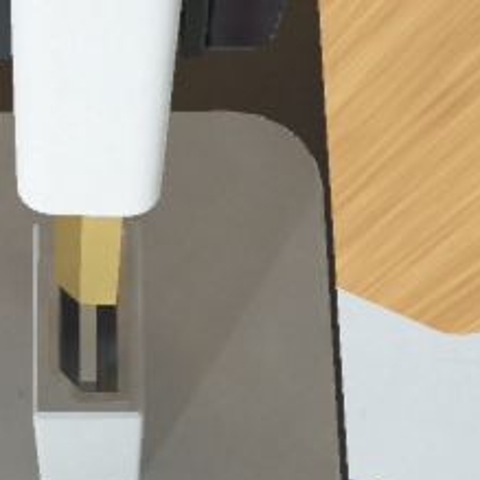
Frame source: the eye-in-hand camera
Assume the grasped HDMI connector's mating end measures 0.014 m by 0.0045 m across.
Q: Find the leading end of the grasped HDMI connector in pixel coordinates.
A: (84, 231)

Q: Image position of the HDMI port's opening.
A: (87, 314)

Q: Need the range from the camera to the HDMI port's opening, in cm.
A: 10.1 cm

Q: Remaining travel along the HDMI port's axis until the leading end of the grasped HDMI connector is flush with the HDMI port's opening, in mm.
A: 7.0 mm

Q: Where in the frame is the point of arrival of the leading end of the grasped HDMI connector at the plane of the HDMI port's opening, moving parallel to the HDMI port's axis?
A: (86, 291)

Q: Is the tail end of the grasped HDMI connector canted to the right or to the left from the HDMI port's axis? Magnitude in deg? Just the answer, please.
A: 3° right

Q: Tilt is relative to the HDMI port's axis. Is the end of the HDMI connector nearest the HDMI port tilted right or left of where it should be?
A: left

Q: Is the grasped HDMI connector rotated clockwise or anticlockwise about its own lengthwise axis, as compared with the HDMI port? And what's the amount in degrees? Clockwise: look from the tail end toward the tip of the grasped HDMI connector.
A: 0°

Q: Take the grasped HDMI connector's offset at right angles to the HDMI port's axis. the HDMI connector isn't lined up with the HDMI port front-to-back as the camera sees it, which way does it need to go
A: forward, toward the camera

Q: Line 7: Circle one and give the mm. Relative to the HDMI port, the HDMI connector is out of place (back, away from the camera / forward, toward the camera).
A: Back, away from the camera, 2.2 mm

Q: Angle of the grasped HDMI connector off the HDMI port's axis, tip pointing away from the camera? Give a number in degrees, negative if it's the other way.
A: -6

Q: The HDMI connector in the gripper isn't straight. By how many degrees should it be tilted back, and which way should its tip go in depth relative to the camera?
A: 6°, tip away from the camera
